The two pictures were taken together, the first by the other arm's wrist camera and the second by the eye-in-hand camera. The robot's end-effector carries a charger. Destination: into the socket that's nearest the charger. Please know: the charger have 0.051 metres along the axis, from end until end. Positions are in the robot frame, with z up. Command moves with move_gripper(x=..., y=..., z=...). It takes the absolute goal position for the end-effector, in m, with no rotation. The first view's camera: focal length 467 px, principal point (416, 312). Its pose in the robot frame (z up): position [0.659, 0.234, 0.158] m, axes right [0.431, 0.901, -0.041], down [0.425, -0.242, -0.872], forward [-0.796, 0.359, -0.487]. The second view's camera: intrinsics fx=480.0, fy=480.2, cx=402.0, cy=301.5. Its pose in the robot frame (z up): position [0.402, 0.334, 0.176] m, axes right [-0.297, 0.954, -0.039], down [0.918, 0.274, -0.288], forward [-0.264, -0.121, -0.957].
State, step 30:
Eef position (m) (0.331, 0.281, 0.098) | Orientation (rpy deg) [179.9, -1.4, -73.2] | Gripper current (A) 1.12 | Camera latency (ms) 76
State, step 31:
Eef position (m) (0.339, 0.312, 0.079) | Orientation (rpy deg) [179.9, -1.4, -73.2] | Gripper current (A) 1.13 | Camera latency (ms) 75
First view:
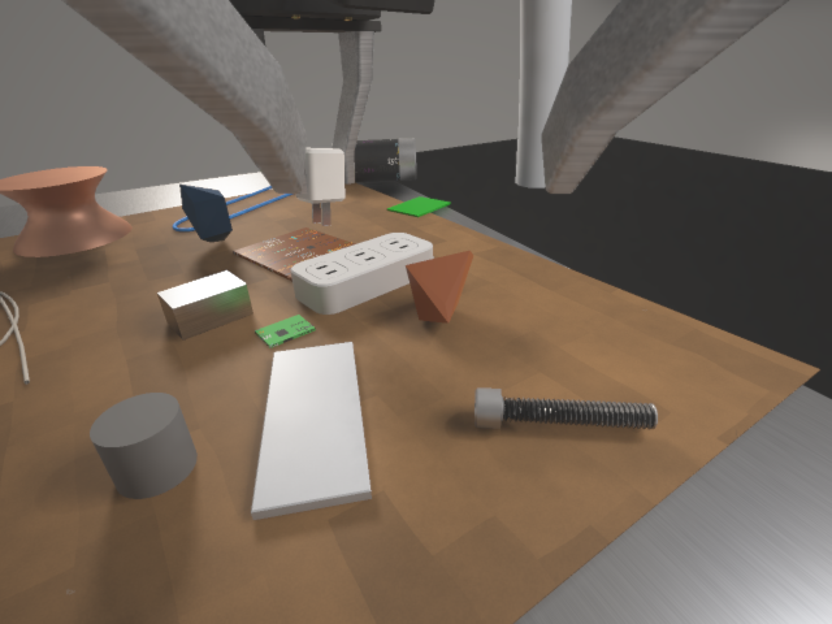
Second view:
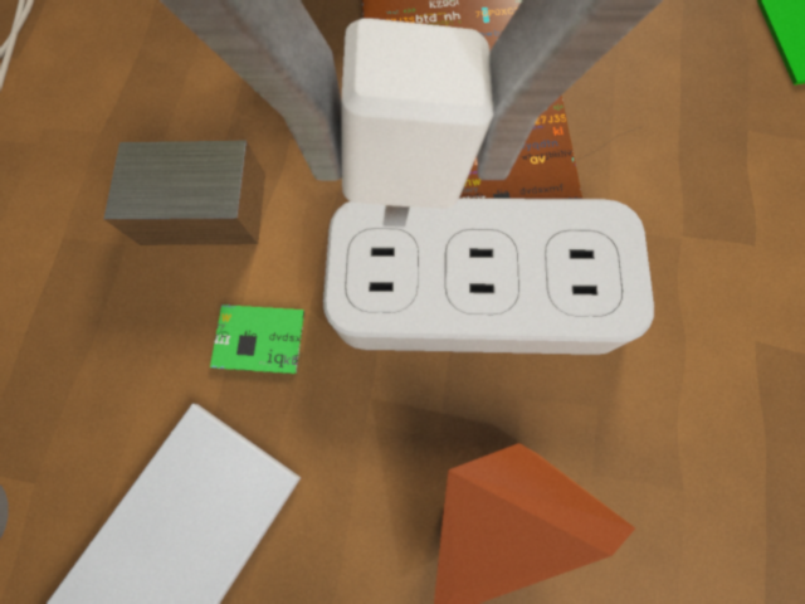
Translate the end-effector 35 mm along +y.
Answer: move_gripper(x=0.339, y=0.347, z=0.079)
